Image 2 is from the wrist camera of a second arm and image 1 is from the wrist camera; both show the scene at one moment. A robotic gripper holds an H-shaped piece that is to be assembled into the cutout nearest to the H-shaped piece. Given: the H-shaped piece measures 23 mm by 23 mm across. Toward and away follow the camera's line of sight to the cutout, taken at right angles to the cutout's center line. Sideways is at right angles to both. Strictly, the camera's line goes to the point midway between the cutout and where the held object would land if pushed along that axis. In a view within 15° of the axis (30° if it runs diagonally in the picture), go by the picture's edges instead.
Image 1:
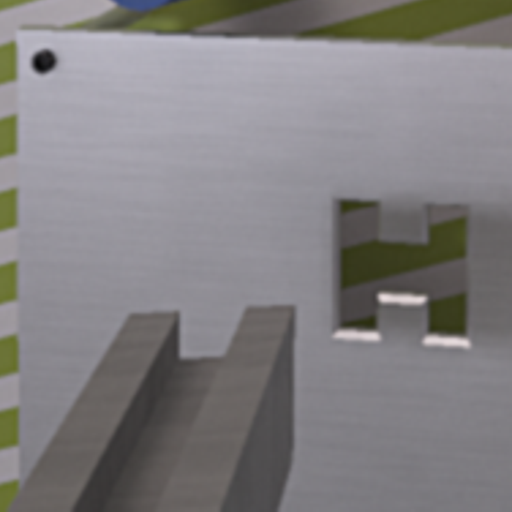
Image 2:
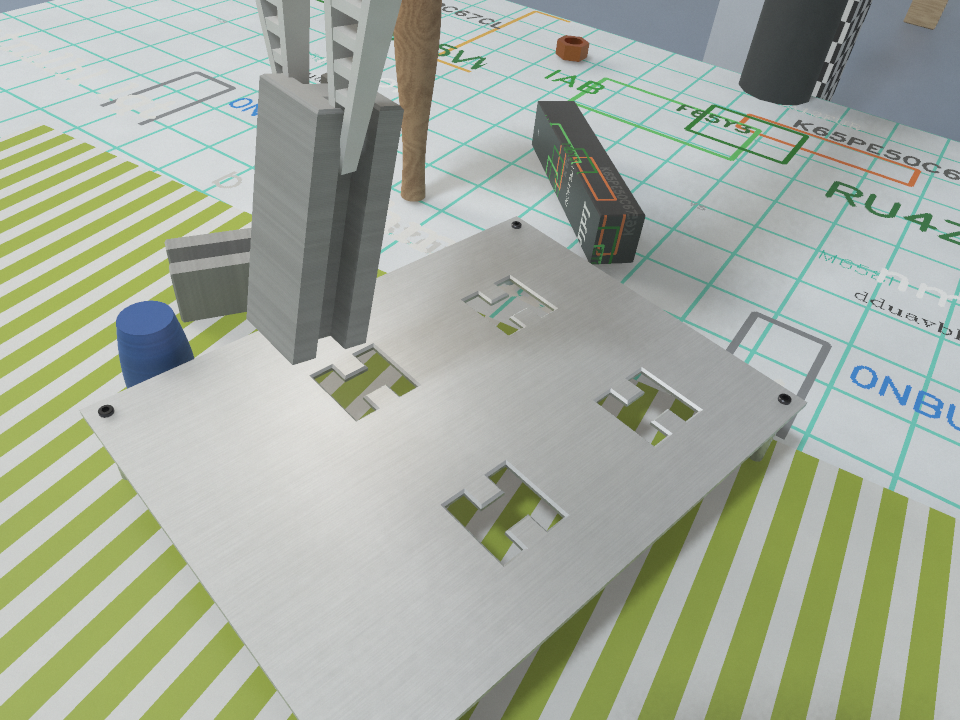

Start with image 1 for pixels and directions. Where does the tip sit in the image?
(214, 383)
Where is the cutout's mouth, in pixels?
(401, 272)
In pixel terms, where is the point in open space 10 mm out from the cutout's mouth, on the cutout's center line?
(381, 310)
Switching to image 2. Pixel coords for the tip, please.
(306, 333)
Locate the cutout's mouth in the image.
(365, 380)
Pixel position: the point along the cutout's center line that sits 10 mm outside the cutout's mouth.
(364, 356)
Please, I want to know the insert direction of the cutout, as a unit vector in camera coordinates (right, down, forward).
[-0.09, 0.73, 0.68]
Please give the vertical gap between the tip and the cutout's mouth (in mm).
28.7 mm
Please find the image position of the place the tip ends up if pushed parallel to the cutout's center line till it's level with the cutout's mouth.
(313, 405)
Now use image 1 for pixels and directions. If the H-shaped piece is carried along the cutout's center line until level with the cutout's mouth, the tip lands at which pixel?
(299, 261)
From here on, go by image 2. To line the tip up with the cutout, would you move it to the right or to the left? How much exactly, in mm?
right, 16.0 mm
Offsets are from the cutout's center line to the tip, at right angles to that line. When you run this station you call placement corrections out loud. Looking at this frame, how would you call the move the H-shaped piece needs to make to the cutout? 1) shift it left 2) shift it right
2
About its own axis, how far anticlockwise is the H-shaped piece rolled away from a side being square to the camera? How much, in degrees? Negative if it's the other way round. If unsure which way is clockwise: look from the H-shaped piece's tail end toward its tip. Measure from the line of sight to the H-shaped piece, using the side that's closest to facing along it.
36
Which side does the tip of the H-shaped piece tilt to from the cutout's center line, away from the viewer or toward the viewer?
toward
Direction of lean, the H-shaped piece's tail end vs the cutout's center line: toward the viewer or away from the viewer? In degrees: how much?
away, 6°
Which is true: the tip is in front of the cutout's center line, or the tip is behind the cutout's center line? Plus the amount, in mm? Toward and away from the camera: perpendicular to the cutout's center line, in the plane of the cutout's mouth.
in front, 9.2 mm
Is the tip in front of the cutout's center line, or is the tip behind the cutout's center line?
in front
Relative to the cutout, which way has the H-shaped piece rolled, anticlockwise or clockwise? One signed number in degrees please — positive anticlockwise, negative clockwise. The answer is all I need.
-1
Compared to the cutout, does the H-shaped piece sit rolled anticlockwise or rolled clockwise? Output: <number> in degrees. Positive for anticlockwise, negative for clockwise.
-1
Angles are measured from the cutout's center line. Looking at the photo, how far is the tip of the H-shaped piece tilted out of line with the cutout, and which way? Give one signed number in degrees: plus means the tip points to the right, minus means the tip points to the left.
-9°
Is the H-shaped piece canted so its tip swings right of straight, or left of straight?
Left
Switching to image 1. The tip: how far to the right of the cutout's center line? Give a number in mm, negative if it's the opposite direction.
-16.2
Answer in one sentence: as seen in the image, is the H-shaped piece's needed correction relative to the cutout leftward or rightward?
Its needed correction is rightward.
